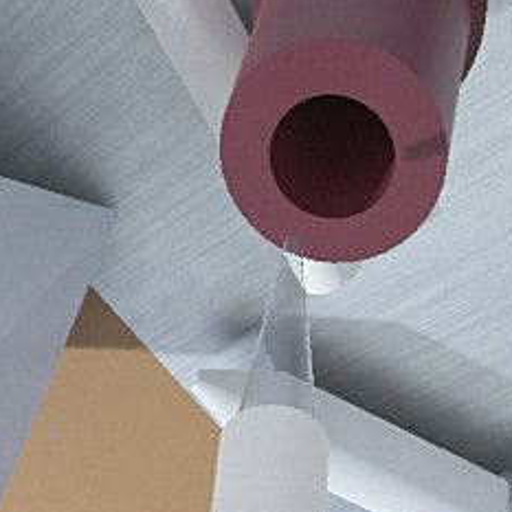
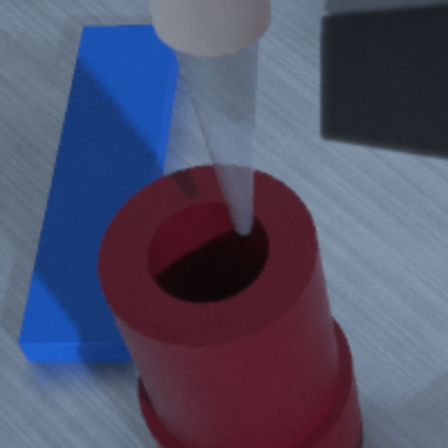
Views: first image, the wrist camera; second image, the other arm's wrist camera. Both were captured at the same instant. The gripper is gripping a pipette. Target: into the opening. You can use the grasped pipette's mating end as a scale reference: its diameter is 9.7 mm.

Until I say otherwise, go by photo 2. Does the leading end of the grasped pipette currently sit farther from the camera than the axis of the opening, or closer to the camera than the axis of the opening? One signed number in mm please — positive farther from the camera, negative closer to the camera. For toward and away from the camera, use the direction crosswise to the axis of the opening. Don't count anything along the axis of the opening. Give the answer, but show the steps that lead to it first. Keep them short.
Photo 2: tip at (243, 228), opening at (208, 251)
Photo 1: tip at (293, 241), opening at (331, 159)
Let g be the gap along the axis, d the offset away from photo 2's camera, and s the offset to the right in photo 2
s ≈ 5.0 mm
In photo 2 it looks 1.5 mm out along the axis: 0.57 g + 0.82 d - 0.02 s = 1.5
In photo 1 it looks 9.8 mm out along the axis: 0.52 g - 0.29 d + 0.8 s = 9.8
Solving: g = 8.8 mm, d = -4.2 mm
Answer: -4.2

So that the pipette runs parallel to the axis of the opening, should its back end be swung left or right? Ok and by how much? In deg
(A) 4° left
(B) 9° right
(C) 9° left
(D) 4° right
A

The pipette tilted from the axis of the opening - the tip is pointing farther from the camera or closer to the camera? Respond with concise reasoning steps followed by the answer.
Tip at (243, 228)
30 mm back along its center line: (217, 49)
If it were straight, that would be at (202, 70)
The difference has a component of 19.0 px farther from the camera
At about 7.04 px/mm, that's 19.0 / 7.04 = 2.7 mm
Its back end leans asin(2.7 / 30) = 5° that way, so its tip points closer to the camera
Answer: closer
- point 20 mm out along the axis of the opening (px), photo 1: (307, 257)
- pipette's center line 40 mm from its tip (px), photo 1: (271, 483)
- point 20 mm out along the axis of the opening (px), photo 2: (180, 159)
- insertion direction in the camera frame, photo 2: [-0.01, 0.55, 0.83]
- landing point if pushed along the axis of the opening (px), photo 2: (253, 266)
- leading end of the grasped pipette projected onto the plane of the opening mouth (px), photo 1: (304, 199)

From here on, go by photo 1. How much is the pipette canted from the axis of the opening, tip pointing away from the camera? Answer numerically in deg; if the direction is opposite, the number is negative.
-2

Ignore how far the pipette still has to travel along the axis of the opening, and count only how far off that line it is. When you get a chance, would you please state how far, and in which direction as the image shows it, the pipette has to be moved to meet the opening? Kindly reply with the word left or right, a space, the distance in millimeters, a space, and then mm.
right 2.1 mm

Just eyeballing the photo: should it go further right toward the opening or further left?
It should go further right.
